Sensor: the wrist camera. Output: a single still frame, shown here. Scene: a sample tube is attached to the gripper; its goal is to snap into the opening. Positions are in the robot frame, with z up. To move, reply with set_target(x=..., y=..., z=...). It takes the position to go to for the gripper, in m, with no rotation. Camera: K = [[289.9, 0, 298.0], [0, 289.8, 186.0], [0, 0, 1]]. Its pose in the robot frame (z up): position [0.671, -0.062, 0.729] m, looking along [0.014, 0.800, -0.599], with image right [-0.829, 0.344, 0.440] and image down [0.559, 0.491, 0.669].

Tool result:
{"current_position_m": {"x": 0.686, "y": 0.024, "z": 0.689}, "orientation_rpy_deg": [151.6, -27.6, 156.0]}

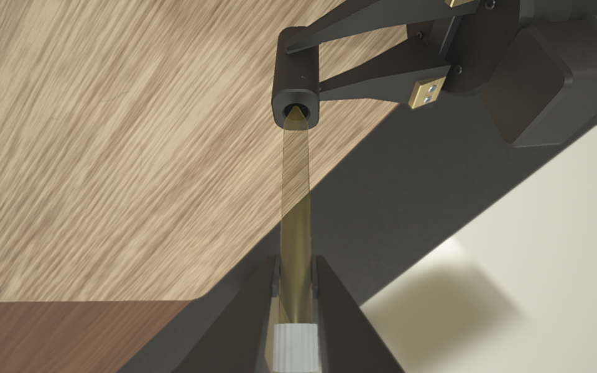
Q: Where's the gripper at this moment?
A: {"x": 0.686, "y": 0.024, "z": 0.689}
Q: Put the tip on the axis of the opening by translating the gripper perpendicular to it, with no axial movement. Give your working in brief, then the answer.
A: Now at {"x": 0.686, "y": 0.024, "z": 0.689}
Move by {"x": 0.001, "y": 0.005, "z": -0.001}
x: 0.686 + 0.001 = 0.687
y: 0.024 + 0.005 = 0.029
z: 0.689 - 0.001 = 0.688
Answer: set_target(x=0.687, y=0.029, z=0.688)
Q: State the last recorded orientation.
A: [151.6, -27.6, 156.0]
